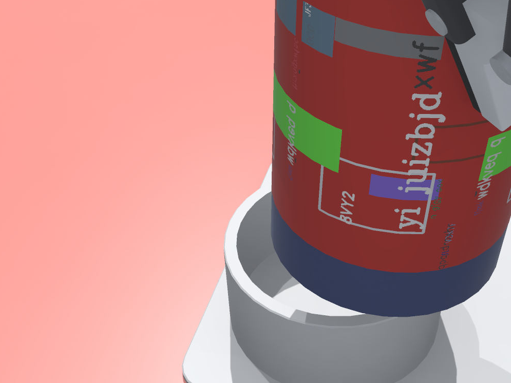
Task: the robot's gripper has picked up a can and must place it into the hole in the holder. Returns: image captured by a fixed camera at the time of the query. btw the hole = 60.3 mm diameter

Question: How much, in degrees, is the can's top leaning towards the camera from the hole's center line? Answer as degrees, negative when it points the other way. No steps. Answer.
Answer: -1
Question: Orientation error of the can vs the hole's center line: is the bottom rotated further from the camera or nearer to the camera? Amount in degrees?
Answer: nearer, 1°
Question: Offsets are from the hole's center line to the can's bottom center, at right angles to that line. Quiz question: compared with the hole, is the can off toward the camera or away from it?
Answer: Toward it
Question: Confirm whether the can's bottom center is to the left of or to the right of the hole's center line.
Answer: right
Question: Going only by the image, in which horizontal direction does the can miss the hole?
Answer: Rightward
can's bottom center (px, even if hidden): (382, 235)
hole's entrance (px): (335, 239)
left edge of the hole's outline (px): (237, 232)
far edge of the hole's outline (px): (340, 176)
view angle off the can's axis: 47°
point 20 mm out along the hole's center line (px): (336, 189)
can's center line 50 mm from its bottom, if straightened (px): (396, 70)
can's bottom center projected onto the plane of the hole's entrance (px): (376, 299)
